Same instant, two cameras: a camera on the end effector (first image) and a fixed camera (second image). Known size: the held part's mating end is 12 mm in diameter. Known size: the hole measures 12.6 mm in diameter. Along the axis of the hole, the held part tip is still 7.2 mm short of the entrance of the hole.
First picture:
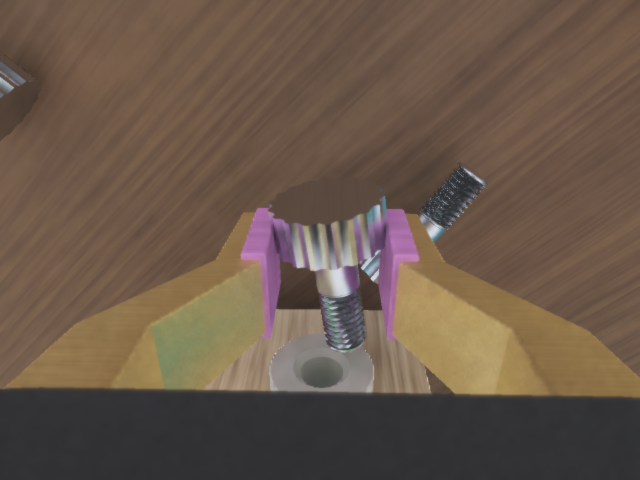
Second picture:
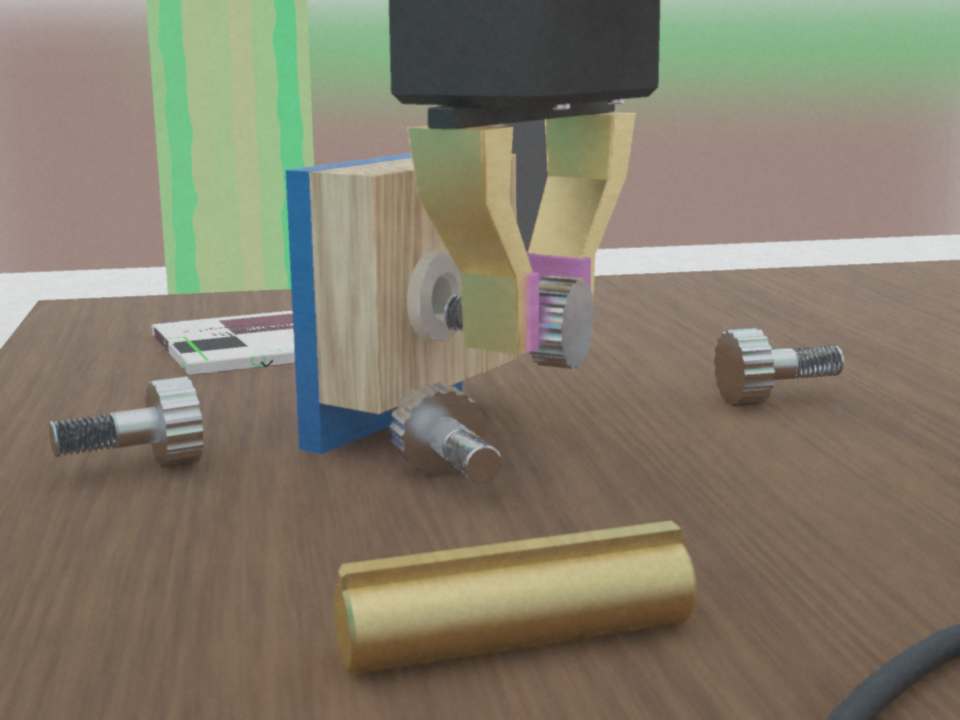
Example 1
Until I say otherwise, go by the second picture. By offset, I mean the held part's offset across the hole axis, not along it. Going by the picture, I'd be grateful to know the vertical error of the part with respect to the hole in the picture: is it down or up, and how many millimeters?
Down, 5.0 mm

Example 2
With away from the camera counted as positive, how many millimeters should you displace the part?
6.0 mm

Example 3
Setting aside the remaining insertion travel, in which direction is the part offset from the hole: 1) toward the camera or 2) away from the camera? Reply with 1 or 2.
1

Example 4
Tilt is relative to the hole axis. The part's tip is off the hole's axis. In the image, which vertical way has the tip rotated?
Down

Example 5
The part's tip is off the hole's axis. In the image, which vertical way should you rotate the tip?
Up

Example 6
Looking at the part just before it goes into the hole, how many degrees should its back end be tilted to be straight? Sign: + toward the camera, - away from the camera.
+8°

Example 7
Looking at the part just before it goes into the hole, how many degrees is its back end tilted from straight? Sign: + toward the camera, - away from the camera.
-8°
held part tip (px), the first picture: (346, 339)
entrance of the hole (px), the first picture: (321, 366)
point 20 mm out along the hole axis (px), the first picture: (321, 311)
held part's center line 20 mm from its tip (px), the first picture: (337, 282)
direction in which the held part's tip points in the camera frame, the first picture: [0.14, 0.87, 0.47]
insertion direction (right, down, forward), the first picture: [0.00, 0.88, 0.47]
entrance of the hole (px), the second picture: (445, 296)
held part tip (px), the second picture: (451, 312)
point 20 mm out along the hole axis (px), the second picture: (495, 302)
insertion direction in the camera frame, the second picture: [-0.84, -0.13, 0.53]
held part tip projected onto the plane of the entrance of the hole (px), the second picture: (433, 310)
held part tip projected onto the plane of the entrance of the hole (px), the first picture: (345, 358)
